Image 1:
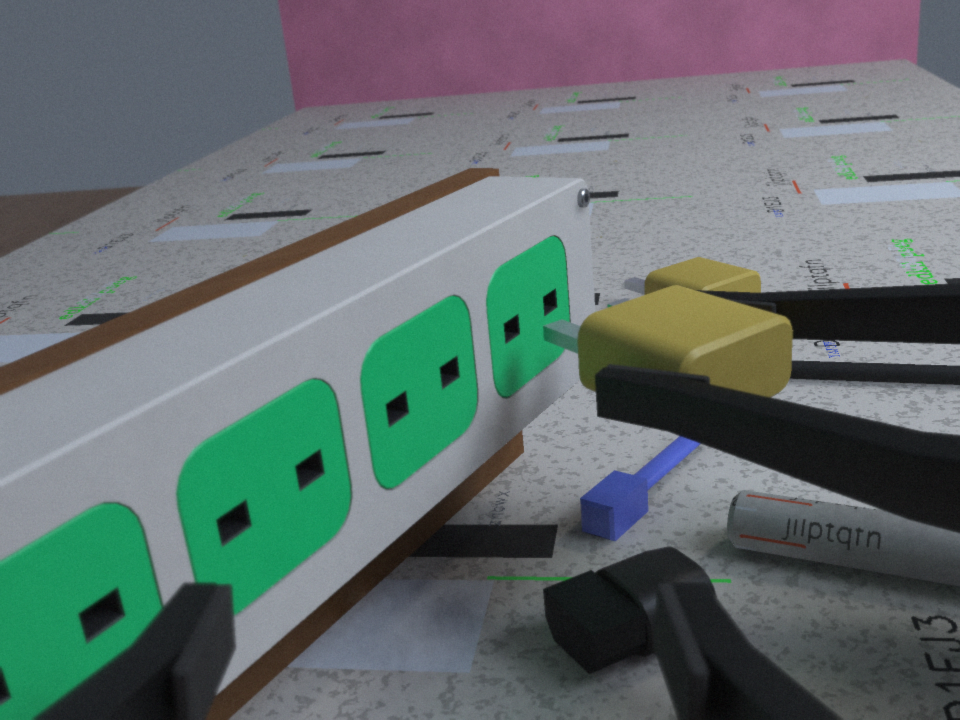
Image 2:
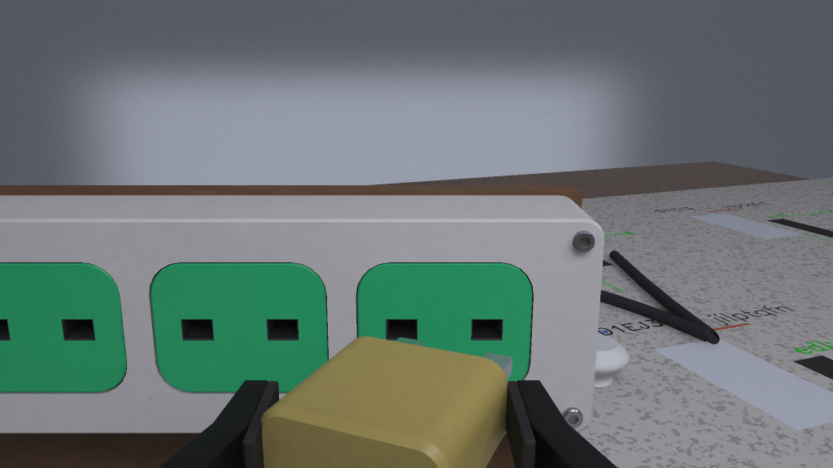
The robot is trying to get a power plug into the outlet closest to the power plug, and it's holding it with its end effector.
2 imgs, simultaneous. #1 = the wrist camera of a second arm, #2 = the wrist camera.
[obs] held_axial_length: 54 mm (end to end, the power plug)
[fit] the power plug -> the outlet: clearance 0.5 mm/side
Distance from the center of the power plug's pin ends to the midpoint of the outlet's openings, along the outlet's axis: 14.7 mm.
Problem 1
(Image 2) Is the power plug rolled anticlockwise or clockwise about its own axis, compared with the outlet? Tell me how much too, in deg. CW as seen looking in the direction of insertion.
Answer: 0°
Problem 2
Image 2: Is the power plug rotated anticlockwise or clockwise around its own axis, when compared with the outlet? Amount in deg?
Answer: 0°
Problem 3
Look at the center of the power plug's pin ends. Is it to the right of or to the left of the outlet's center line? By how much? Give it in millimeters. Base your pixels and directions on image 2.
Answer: 1.8 mm right
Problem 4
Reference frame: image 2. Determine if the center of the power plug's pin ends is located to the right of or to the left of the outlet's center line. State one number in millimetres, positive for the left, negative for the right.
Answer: -1.8
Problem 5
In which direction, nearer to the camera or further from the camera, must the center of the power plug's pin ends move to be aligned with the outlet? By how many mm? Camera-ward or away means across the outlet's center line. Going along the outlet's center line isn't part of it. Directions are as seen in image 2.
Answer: 0.4 mm nearer
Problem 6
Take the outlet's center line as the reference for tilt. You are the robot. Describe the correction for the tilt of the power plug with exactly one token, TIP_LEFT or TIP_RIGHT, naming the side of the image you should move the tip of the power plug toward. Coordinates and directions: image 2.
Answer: TIP_LEFT
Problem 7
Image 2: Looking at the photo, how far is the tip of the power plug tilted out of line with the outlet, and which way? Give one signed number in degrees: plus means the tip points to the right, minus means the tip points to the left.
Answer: 24°
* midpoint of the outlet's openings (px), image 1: (531, 315)
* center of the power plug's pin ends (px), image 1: (584, 318)
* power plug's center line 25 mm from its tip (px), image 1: (651, 342)
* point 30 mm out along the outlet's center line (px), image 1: (635, 325)
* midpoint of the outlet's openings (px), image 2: (444, 329)
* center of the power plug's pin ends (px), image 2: (454, 353)
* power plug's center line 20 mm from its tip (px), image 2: (422, 390)
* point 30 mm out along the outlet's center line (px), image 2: (450, 381)
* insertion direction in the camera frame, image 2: [0.00, -0.25, 0.97]
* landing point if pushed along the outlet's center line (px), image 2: (451, 330)
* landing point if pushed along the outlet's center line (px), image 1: (534, 313)
